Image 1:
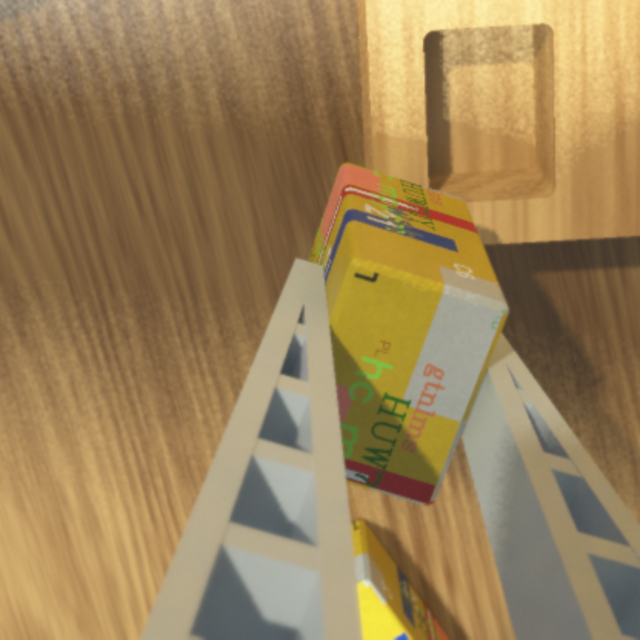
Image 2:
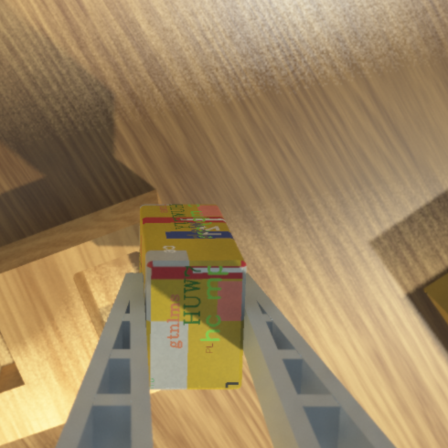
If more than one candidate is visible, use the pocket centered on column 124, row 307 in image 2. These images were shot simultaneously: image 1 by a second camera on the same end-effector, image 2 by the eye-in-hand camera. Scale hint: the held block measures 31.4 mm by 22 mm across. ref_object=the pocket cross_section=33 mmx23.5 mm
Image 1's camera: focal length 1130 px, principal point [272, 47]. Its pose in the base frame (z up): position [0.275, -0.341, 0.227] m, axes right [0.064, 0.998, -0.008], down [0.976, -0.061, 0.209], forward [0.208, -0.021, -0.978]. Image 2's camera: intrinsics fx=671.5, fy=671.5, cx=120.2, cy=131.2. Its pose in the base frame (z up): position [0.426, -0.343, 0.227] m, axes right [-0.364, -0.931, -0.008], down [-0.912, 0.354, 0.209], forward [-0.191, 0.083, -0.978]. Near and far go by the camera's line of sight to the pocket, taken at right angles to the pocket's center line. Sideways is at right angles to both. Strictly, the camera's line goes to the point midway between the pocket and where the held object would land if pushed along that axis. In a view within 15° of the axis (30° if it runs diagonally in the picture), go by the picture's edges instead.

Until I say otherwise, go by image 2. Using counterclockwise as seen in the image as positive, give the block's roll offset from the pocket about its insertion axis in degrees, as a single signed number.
-21.2

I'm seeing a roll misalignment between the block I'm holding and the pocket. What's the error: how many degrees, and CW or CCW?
21.2° CW

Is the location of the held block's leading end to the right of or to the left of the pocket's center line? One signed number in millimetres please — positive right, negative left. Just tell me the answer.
17.3

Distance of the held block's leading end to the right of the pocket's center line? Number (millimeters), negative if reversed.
17.3

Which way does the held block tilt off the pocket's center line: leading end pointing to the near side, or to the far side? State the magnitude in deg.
0.3 degrees to the far side

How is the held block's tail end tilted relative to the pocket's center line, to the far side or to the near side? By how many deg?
0.3 degrees to the near side

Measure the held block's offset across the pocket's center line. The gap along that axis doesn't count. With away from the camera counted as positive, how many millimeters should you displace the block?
24.7 mm

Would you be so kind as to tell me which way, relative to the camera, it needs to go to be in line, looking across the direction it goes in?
Away from the camera
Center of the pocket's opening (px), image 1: [490, 115]
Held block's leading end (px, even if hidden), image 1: [374, 263]
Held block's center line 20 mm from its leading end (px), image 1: [382, 315]
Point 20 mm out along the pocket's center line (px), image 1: [512, 147]
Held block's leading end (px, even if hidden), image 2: [178, 256]
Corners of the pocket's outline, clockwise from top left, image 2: [71, 274], [140, 249], [176, 338], [109, 362]
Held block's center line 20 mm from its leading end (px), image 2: [185, 286]
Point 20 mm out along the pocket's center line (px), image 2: [124, 338]
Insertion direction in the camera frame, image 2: [0.01, -0.21, 0.98]
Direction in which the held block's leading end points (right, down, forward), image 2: [-0.01, -0.20, 0.98]
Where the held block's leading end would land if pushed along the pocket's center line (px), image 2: [173, 230]
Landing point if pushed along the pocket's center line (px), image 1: [365, 219]
